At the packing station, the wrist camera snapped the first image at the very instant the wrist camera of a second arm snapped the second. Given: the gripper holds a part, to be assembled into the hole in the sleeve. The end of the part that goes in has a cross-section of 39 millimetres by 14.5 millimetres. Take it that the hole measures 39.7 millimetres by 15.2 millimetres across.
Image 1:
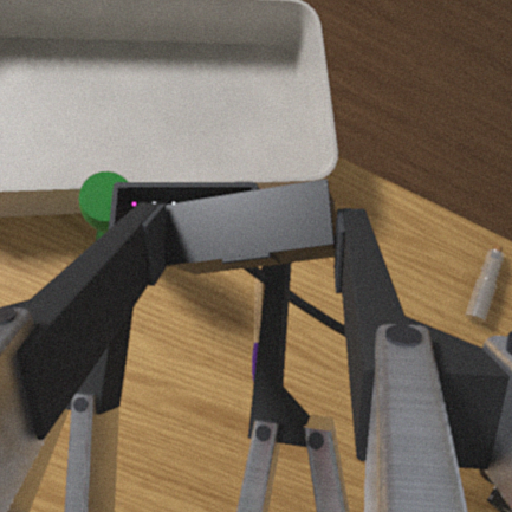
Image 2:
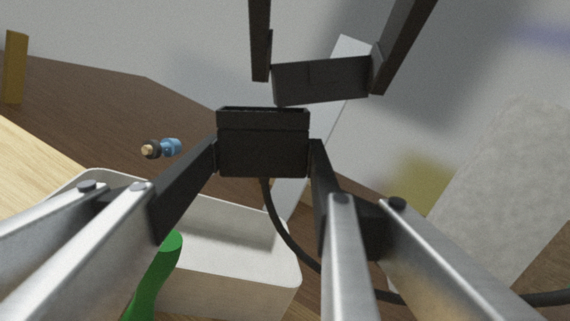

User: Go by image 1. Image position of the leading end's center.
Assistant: [263, 239]
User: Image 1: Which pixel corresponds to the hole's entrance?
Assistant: [181, 213]
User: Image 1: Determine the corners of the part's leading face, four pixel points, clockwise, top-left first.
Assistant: [193, 222], [334, 201], [340, 256], [195, 274]
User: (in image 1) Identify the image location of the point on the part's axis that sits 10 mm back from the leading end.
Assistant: [252, 230]
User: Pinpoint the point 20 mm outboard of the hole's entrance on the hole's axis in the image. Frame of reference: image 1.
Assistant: [155, 191]
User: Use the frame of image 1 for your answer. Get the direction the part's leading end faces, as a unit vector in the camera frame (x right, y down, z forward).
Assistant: [0.27, 0.17, 0.95]
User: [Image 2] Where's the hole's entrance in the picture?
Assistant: [264, 109]
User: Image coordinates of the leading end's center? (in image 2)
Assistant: [319, 101]
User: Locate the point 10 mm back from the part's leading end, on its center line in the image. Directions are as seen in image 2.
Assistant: [318, 77]
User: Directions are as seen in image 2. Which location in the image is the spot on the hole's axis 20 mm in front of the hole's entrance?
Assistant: [264, 64]
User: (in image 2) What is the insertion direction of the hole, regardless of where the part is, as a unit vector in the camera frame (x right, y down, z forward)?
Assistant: [-0.03, 0.95, 0.32]
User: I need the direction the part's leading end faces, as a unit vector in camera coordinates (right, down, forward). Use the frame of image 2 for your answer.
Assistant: [0.09, 0.94, 0.32]
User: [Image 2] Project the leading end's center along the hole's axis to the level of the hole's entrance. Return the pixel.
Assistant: [318, 112]
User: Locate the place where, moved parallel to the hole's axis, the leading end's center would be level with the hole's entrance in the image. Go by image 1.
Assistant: [266, 243]
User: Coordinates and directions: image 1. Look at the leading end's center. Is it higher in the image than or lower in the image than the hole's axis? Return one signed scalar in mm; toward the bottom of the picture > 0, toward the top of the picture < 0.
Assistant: 9
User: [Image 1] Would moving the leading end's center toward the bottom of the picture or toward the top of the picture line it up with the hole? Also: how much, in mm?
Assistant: 9 mm up
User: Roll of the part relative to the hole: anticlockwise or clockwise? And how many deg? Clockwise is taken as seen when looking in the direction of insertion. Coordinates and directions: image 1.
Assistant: 7° anticlockwise
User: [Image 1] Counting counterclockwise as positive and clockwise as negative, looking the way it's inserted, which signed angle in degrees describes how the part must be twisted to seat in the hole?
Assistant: -7°
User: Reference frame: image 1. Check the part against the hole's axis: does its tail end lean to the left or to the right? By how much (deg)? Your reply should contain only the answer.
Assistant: 7° left
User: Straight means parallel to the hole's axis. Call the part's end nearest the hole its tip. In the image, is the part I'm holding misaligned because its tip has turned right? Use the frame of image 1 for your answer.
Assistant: Yes
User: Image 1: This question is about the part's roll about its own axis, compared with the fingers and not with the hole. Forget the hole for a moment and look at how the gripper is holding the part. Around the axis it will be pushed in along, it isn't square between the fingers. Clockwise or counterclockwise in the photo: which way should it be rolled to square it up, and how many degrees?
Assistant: clockwise, 7 degrees
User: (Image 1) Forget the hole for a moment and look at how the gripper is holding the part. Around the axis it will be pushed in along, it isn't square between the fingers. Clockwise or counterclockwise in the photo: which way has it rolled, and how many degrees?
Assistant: counterclockwise, 7 degrees
